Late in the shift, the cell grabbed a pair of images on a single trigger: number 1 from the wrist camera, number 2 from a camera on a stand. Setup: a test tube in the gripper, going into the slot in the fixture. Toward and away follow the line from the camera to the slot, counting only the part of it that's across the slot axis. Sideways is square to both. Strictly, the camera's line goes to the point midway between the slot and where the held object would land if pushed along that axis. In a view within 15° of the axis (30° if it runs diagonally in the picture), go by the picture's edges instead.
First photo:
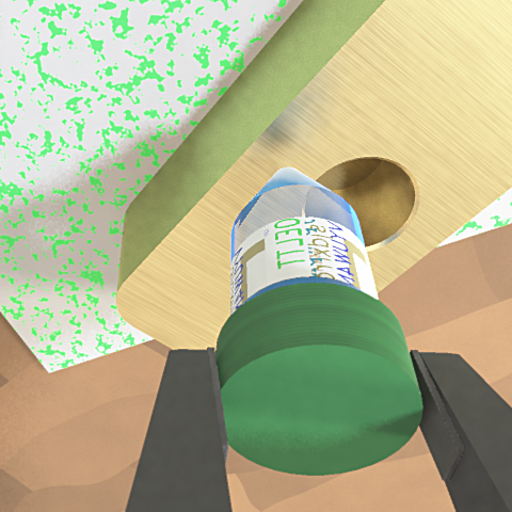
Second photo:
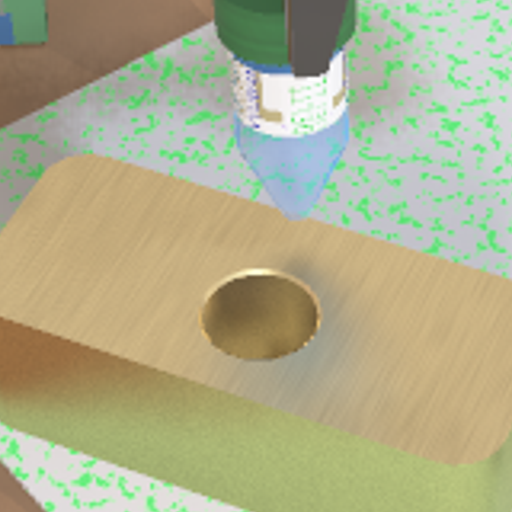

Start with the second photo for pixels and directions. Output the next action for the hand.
Swing the test tube's back end 3° closer to the camera, pivoting on its tip. Move the test tube 7.9 mm left and 20.4 mm closer to the camera. Then slide it straight in.
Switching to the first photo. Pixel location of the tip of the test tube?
(286, 179)
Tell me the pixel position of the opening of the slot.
(359, 207)
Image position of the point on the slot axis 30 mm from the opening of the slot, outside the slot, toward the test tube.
(393, 294)
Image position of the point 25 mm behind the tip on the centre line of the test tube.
(296, 254)
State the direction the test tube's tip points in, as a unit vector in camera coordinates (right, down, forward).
[0.12, -0.64, 0.76]
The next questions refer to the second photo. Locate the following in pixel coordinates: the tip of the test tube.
(296, 212)
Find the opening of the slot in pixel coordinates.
(259, 313)
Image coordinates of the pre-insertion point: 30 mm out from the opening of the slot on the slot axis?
(256, 209)
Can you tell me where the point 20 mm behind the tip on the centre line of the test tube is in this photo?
(292, 137)
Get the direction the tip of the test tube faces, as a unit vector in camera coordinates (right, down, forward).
[0.04, 0.73, 0.69]
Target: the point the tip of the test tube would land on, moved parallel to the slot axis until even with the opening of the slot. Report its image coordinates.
(296, 240)
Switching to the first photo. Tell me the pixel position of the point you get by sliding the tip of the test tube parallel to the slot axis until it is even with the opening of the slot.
(281, 158)
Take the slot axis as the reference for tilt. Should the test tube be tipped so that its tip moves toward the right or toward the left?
Its tip should move toward the left.
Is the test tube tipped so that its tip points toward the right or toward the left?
Its tip points toward the right.
